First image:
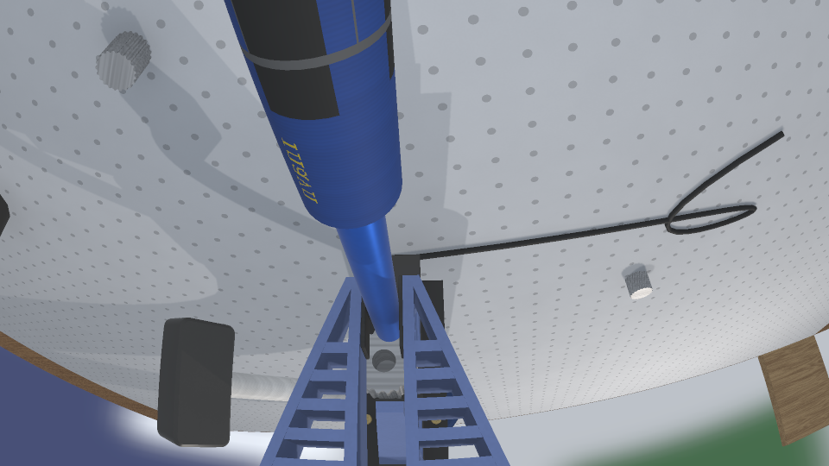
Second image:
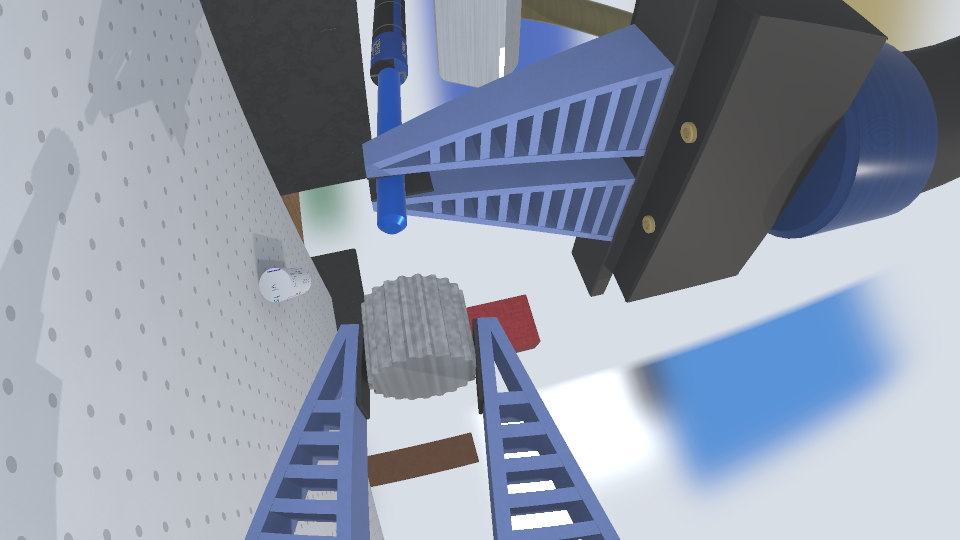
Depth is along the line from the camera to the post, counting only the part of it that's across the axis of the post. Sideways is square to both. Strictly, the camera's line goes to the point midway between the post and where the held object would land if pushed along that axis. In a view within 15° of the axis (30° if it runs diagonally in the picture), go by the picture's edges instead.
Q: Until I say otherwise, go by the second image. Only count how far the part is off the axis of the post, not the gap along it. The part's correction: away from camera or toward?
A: Away from the camera.

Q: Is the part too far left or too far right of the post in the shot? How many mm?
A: Right, 3 mm

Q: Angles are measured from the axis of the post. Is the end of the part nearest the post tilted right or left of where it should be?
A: left

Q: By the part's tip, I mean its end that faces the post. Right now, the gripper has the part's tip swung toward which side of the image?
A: Left

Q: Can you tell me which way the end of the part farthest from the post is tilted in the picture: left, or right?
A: Right
